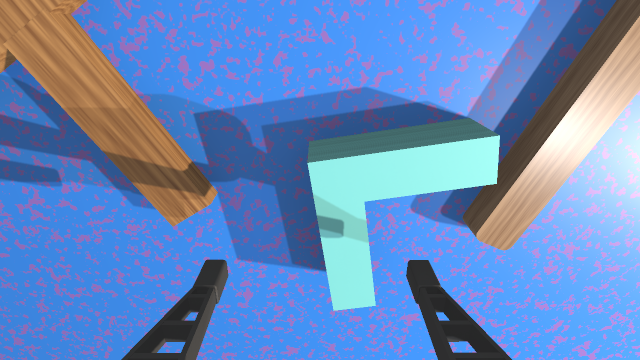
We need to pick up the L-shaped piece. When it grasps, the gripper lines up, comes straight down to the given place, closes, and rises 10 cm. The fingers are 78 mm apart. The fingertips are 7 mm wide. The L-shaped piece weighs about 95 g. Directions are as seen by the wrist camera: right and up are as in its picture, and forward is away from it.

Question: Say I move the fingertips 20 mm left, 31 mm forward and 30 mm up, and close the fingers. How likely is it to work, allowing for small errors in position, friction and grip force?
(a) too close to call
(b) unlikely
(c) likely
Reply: b

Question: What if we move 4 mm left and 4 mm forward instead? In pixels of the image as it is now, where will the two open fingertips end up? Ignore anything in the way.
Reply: [221, 265] and [395, 265]
